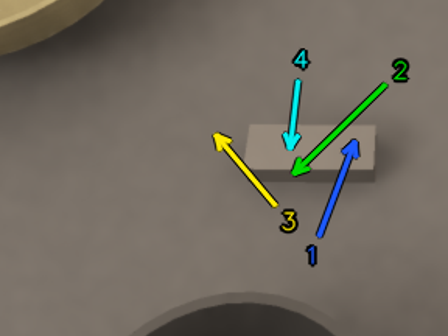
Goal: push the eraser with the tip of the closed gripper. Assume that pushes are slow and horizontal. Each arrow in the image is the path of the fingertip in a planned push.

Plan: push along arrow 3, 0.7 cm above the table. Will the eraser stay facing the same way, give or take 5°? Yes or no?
No
